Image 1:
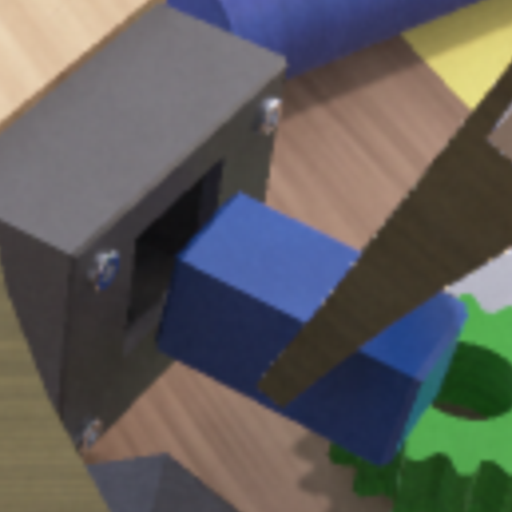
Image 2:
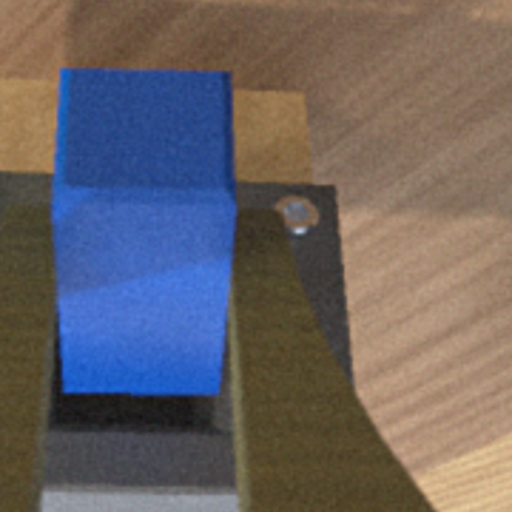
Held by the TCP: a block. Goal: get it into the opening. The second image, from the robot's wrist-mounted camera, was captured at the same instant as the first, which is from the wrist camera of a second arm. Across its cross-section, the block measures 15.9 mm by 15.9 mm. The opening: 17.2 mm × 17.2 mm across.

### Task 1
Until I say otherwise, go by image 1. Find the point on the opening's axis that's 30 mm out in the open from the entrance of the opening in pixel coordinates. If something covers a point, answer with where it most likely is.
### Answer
x=381, y=359
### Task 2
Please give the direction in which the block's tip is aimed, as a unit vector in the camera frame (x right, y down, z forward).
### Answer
[-0.84, -0.45, 0.32]
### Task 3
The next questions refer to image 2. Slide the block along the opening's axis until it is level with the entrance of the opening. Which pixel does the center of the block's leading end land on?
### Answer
x=139, y=347
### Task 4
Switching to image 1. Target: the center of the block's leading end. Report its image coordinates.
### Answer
x=191, y=268
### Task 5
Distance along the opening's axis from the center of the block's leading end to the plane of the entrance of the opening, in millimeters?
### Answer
3.0 mm
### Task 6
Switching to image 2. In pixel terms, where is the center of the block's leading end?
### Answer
x=142, y=334
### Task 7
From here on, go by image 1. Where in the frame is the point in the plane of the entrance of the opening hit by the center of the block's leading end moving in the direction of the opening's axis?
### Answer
x=171, y=258
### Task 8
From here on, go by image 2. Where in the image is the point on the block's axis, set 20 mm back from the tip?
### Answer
x=144, y=218
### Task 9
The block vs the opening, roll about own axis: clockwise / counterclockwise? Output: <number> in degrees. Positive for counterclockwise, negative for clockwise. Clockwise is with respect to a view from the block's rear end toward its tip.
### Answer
-2
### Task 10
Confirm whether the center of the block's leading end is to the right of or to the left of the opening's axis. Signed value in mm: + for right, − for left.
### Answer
+0.4
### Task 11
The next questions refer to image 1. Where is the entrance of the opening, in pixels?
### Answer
x=173, y=256
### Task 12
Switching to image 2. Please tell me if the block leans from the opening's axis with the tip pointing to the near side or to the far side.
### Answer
Near side
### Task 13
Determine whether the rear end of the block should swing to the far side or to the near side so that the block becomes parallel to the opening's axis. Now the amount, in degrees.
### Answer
Near side, 5 degrees
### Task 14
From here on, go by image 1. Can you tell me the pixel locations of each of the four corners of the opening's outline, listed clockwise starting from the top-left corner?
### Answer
x=142, y=241, x=216, y=171, x=202, y=271, x=130, y=341
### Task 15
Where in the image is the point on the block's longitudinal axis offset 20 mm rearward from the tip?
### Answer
x=332, y=339
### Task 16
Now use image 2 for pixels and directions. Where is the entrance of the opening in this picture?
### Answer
x=135, y=346
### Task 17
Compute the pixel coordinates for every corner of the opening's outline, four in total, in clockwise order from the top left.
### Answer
x=57, y=275, x=211, y=281, x=217, y=420, x=55, y=416
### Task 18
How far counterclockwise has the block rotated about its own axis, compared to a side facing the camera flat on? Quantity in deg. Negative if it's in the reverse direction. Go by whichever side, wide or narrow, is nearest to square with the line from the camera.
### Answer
0
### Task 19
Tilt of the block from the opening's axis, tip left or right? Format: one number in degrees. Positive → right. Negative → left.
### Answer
+6
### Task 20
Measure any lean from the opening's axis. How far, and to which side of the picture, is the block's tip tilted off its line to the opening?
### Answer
6° to the right
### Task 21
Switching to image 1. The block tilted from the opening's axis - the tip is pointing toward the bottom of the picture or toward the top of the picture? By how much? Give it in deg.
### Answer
Up, 1 degree
